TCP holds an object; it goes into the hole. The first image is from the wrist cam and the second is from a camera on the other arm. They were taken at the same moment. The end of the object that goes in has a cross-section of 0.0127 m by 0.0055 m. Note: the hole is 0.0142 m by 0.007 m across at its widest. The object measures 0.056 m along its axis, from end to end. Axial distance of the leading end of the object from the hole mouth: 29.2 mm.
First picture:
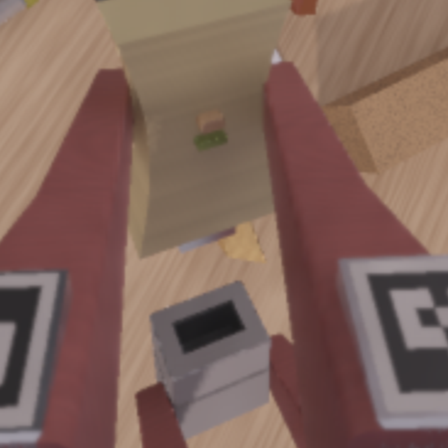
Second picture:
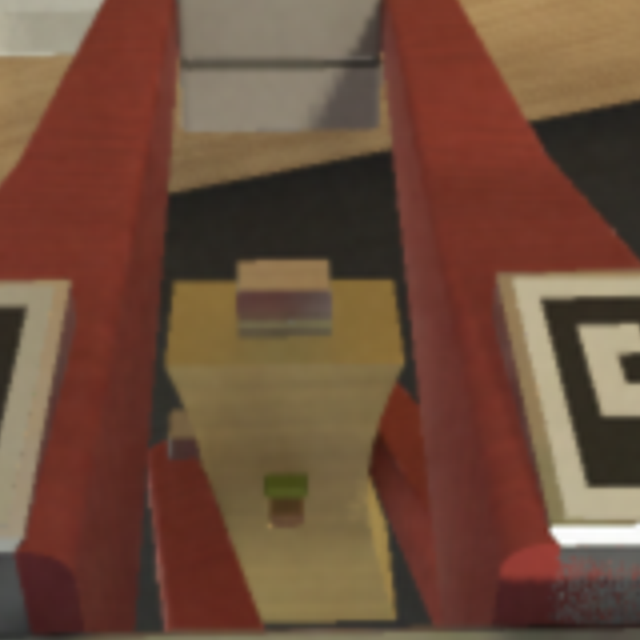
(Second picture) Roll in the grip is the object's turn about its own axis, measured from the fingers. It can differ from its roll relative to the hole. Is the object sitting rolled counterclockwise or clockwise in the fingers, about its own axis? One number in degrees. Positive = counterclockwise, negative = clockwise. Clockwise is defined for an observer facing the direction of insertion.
+20

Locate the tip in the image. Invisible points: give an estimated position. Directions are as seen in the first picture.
(204, 234)

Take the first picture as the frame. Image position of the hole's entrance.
(208, 326)

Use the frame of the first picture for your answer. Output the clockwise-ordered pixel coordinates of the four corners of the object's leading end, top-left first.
(173, 233), (225, 215), (235, 234), (181, 253)

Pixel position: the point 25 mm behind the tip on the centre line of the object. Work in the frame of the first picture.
(199, 141)

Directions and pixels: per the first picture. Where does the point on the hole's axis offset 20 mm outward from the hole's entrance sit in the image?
(205, 264)

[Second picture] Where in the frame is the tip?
(283, 275)

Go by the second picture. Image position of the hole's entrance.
(281, 91)

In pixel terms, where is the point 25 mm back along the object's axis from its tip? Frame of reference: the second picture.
(285, 415)

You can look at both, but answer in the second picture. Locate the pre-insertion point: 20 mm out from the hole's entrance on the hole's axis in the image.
(282, 219)

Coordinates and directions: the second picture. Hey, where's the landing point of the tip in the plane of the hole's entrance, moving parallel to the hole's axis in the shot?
(281, 91)

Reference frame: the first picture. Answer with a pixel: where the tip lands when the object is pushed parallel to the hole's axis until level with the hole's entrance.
(208, 326)
